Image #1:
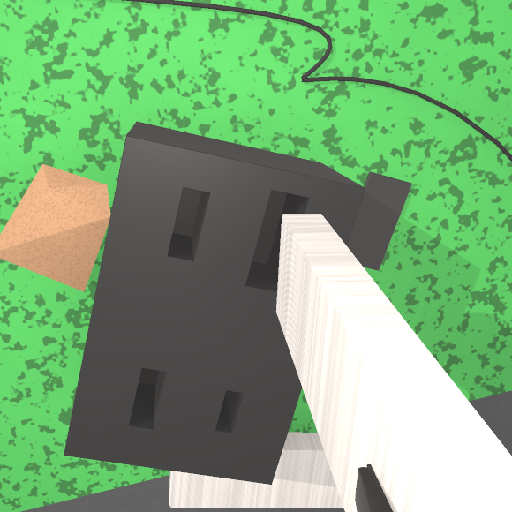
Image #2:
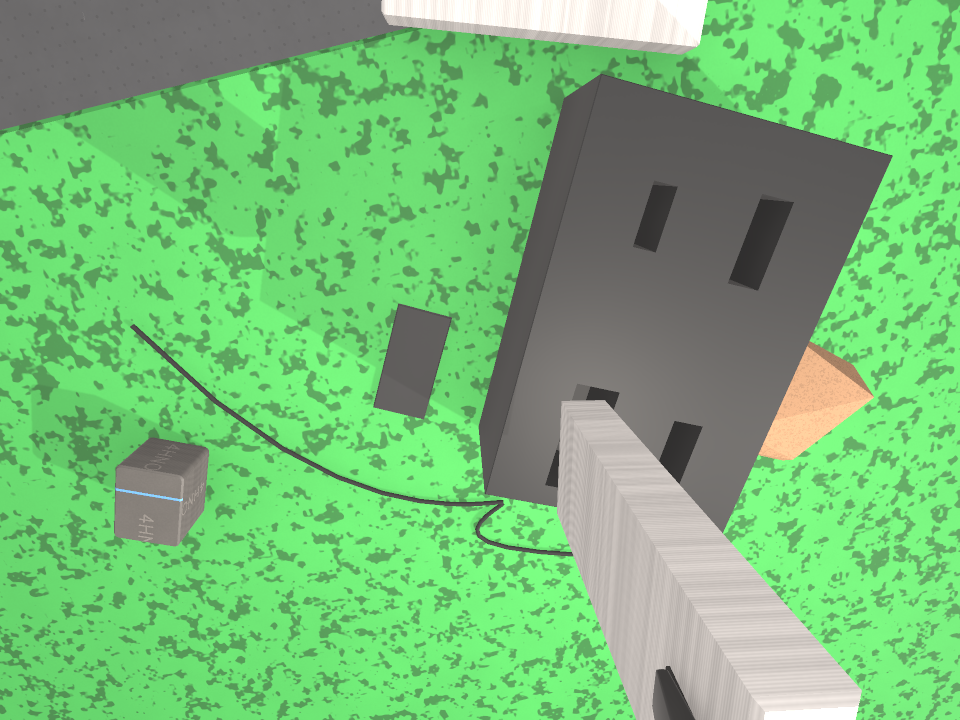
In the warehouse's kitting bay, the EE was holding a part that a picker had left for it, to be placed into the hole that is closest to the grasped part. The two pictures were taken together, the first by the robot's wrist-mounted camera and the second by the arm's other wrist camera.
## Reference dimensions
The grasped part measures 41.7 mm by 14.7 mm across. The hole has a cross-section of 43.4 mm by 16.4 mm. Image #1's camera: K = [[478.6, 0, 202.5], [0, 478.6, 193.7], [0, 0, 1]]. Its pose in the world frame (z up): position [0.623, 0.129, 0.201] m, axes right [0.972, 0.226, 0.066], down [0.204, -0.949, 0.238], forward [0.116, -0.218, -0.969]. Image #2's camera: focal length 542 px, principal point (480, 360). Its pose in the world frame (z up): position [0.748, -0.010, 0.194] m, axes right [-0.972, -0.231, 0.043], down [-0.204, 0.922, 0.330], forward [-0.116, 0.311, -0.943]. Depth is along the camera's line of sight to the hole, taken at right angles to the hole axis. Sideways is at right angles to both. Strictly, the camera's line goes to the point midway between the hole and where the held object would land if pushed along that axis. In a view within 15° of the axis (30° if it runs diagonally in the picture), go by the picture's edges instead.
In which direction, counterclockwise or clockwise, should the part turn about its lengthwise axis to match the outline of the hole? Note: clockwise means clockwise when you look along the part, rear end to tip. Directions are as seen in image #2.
clockwise
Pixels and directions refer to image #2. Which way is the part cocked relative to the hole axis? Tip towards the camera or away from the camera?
away
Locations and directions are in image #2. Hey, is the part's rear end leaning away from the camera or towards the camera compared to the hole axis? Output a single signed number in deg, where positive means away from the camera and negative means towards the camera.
-4
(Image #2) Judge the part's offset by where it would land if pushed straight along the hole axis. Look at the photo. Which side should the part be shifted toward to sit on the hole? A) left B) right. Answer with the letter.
B
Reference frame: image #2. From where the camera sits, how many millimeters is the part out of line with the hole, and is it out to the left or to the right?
3.1 mm, to the left
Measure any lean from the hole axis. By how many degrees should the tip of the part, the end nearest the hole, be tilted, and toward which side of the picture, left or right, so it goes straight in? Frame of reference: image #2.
3° to the right
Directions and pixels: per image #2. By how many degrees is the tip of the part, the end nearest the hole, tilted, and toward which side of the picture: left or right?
3° to the left
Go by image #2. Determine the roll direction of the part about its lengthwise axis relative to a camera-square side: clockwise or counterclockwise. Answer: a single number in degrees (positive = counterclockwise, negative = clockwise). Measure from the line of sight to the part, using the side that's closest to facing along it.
-30
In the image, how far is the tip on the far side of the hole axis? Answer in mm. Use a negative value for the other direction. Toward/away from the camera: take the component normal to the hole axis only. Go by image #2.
-4.2
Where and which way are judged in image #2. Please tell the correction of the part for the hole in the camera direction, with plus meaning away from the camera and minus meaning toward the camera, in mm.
+4.2 mm
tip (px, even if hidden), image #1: (297, 262)
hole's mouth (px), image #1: (276, 242)
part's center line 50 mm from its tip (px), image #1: (336, 340)
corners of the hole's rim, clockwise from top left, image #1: (271, 189), (309, 197), (281, 292), (245, 285)
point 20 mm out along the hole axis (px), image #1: (287, 260)
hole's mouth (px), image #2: (581, 440)
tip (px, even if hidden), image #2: (579, 456)
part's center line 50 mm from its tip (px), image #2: (626, 538)
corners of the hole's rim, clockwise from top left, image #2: (577, 383), (619, 392), (585, 492), (545, 485)
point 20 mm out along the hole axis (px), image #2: (594, 467)
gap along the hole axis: 16.6 mm
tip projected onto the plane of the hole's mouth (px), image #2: (569, 434)
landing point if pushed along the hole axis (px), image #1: (287, 247)
